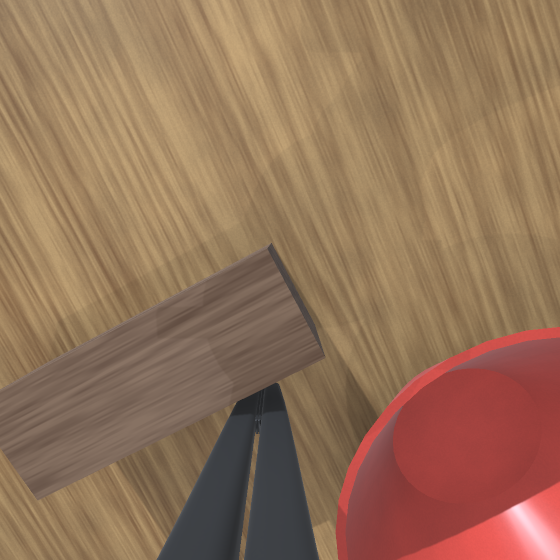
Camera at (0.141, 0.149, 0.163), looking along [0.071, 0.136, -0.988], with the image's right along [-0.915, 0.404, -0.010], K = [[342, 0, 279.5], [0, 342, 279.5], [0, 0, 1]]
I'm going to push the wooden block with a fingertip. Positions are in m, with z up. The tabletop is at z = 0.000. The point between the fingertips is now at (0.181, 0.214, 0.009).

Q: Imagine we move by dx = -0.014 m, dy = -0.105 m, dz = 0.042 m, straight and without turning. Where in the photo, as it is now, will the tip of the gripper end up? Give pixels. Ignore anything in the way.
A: (156, 142)

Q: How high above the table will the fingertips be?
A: 0.052 m

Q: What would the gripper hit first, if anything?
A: The wooden block

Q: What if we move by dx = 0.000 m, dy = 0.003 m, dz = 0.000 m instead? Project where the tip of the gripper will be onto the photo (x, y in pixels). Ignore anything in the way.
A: (266, 393)

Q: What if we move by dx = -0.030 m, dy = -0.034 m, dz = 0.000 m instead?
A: (292, 298)
